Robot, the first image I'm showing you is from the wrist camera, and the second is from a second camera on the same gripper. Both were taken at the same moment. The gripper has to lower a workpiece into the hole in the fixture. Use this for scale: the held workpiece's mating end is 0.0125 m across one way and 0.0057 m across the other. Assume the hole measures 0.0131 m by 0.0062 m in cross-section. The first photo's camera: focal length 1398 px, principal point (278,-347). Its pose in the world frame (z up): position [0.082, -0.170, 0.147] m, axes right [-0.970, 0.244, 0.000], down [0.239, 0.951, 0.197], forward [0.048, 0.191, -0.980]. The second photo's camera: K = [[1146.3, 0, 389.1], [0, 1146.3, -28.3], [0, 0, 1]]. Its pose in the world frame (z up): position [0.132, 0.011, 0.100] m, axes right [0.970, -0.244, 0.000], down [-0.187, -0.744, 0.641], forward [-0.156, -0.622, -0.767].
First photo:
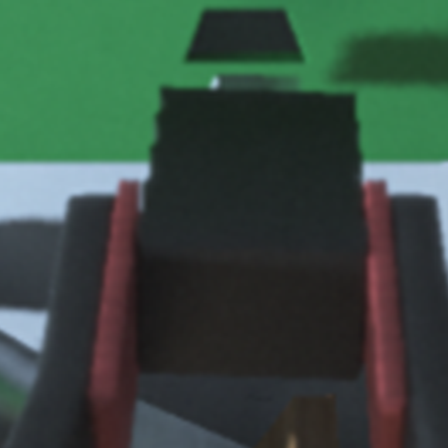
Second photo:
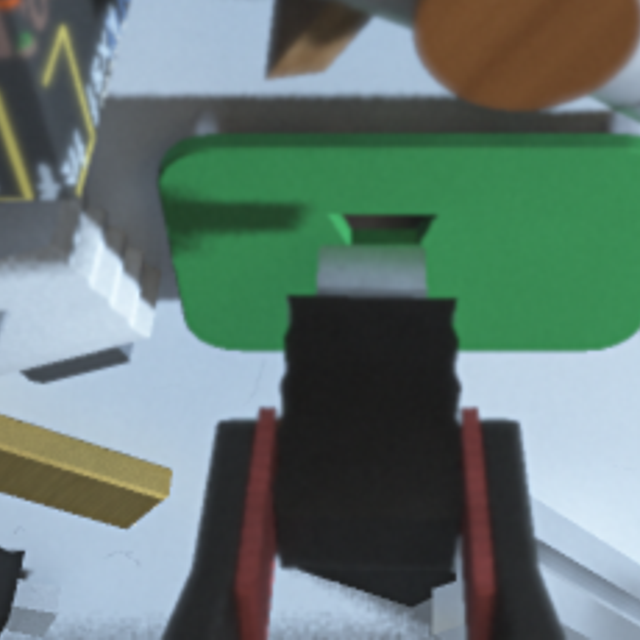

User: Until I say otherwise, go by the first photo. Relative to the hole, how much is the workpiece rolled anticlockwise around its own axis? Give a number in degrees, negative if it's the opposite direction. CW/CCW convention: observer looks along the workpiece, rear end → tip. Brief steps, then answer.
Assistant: Across its tip, its midline runs from (201,97) to (313,101)
Matched to the hole, that would run from (201,99) to (313,99)
So it's rolled about 2° clockwise
Answer: -2
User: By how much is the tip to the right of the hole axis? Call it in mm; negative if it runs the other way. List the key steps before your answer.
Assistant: Tip at (257,99), hole at (245,36)
Gap along the axis ≈ 6.9 mm
Pushed straight in, it lands at (258,66)
Its miss has a component of 14.1 px to the right
Scale that way ≈ 9.36 px/mm
Offset = 14.1 / 9.36 = 1.5 mm
Answer: 1.5
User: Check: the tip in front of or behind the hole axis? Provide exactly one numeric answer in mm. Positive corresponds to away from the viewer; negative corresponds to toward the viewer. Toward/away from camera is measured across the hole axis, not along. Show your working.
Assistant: The first photo: tip at (257,99), hole at (245,36)
The second photo: tip at (371,259), hole at (383,230)
Let g be the gap along the axis, d the offset away from the first photo's camera, and s the offset to the right in the first photo
s ≈ 1.5 mm
In the first photo it looks 6.2 mm out along the axis: 0.45 g + 0.89 d - 0.01 s = 6.2
In the second photo it looks 3.4 mm out along the axis: 0.79 g - 0.61 d - 0.02 s = 3.4
Solving: g = 7.0 mm, d = 3.4 mm
Answer: 3.4
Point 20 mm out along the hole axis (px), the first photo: (240,136)
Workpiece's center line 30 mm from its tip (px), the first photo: (252,287)
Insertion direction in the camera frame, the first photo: [0.00, -0.20, 0.98]
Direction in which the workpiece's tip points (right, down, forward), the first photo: [0.00, -0.20, 0.98]
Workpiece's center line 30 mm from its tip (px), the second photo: (368,510)
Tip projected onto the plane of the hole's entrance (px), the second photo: (372,213)
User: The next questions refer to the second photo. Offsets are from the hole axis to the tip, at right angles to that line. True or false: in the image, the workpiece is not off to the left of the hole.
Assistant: False
